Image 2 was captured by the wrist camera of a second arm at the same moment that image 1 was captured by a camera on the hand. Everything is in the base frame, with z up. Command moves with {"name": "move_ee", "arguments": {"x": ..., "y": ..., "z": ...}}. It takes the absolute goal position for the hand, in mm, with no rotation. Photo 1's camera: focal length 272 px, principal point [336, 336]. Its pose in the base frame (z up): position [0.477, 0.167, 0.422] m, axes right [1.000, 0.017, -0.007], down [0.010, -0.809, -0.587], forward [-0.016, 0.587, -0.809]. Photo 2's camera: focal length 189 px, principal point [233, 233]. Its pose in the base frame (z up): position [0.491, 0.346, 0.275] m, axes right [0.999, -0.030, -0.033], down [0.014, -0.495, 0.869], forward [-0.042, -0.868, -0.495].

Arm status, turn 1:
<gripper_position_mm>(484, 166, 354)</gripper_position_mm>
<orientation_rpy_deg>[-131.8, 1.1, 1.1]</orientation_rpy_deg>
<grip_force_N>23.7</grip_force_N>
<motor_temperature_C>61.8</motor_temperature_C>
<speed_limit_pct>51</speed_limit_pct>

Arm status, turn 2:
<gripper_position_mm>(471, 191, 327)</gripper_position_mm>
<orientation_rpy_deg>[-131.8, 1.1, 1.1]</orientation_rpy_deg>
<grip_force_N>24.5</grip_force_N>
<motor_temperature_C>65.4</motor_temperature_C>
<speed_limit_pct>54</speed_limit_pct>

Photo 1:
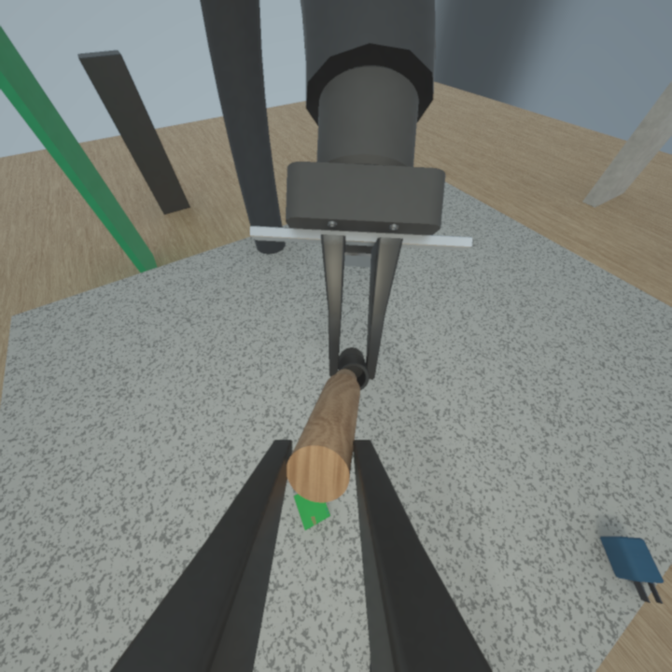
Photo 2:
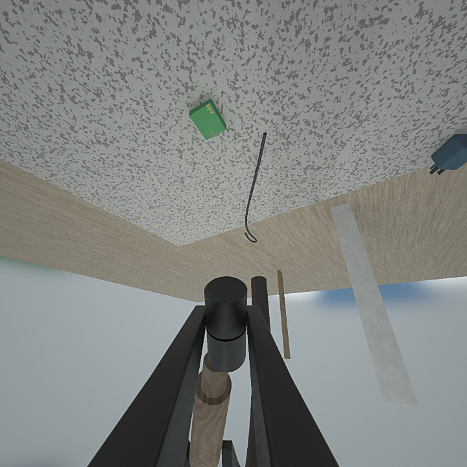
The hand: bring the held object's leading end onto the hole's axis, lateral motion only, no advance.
{"name": "move_ee", "arguments": {"x": 476, "y": 191, "z": 327}}
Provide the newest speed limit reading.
54%
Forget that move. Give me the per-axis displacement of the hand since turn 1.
(-13, 25, -27)
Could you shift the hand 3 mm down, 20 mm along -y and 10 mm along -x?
{"name": "move_ee", "arguments": {"x": 461, "y": 171, "z": 324}}
